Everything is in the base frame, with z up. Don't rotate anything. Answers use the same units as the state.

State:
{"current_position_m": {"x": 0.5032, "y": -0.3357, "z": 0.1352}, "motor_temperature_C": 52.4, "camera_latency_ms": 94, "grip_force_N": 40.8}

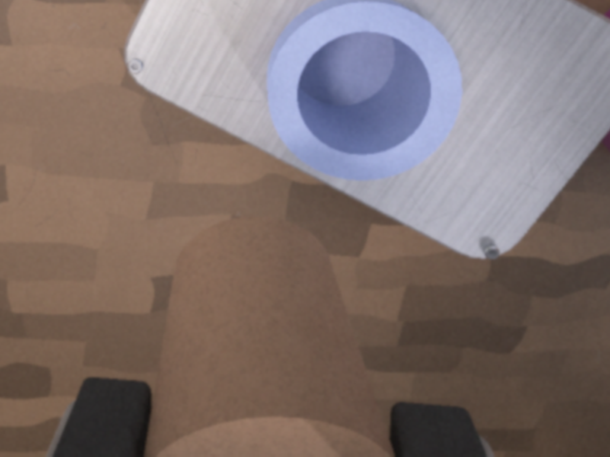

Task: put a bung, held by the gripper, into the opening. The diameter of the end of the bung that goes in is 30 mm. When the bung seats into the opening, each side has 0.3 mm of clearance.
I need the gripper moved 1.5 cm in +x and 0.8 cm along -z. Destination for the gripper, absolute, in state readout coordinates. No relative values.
{"x": 0.5182, "y": -0.3357, "z": 0.1272}
